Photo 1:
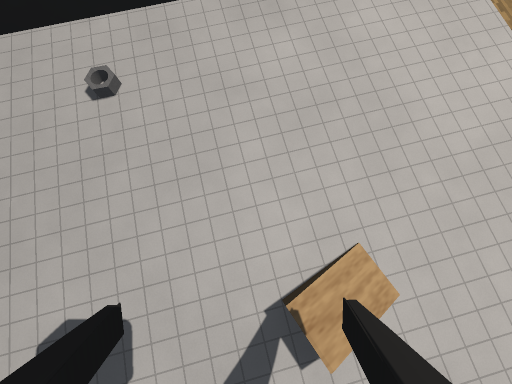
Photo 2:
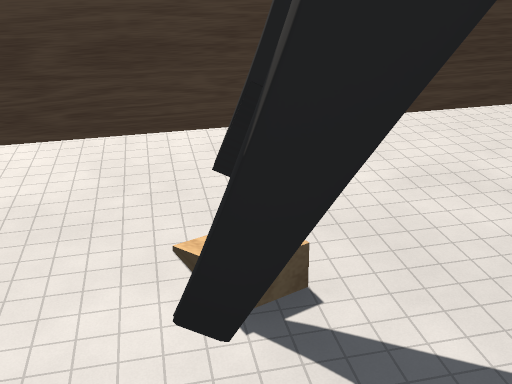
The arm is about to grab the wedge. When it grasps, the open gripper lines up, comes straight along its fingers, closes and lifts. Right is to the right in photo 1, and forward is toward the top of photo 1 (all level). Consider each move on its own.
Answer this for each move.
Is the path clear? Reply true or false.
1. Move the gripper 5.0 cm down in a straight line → false
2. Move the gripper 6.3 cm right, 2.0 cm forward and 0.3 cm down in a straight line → true
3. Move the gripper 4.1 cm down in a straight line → false
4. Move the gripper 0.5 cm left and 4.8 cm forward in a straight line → true
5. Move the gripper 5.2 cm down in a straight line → false
